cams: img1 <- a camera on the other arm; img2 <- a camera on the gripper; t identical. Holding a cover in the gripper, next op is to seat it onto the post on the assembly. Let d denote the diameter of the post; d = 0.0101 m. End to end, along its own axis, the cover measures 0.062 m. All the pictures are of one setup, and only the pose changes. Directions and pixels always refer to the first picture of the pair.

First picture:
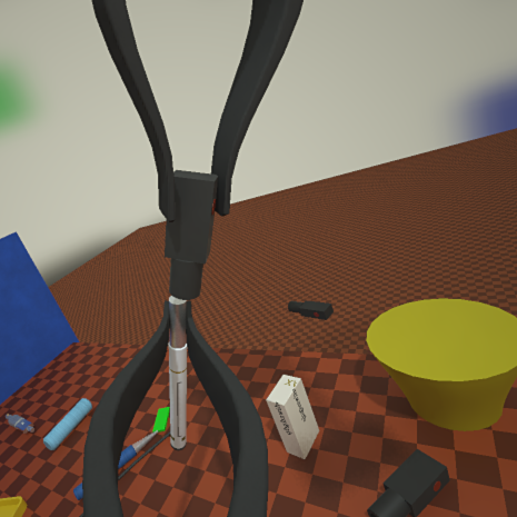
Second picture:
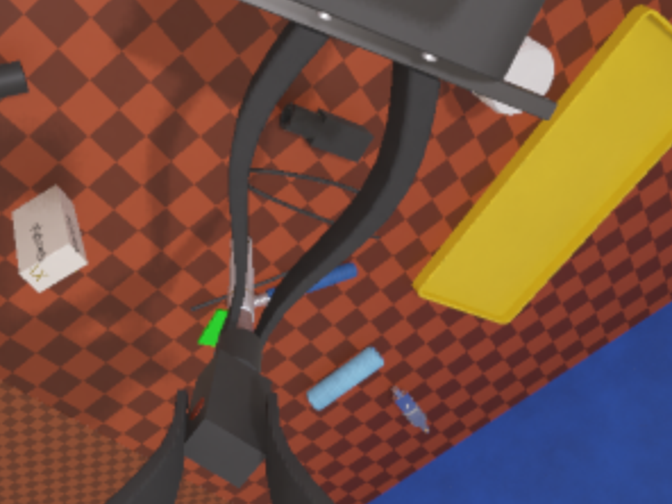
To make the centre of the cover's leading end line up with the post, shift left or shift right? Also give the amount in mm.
Left, 4 mm
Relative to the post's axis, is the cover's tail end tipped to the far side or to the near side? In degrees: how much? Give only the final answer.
Far side, 1.4 deg
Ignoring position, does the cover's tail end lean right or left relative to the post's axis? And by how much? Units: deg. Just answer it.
Right, 3.8 deg
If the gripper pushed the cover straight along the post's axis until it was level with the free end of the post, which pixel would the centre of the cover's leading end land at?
[184, 308]

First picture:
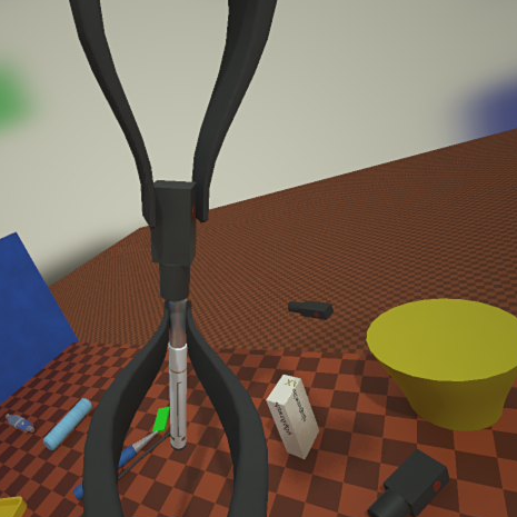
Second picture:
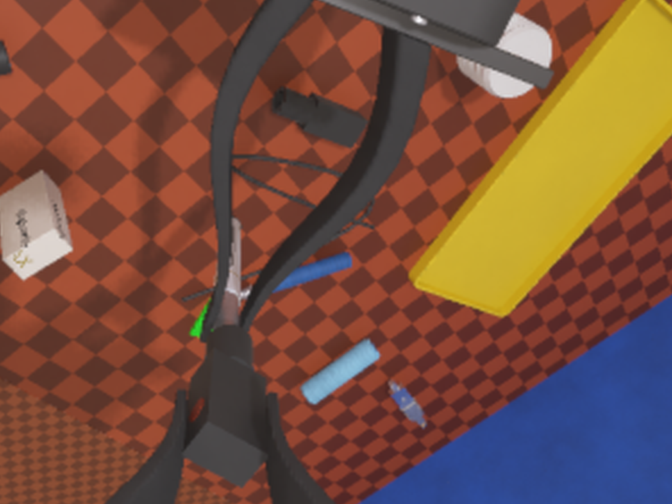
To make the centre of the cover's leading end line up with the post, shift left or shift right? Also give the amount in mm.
Right, 2 mm
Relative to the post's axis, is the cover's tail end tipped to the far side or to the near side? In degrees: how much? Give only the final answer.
Far side, 1.6 deg
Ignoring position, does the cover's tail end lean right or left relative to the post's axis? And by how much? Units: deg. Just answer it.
Left, 0.3 deg
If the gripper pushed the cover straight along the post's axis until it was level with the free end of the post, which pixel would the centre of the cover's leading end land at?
[174, 299]
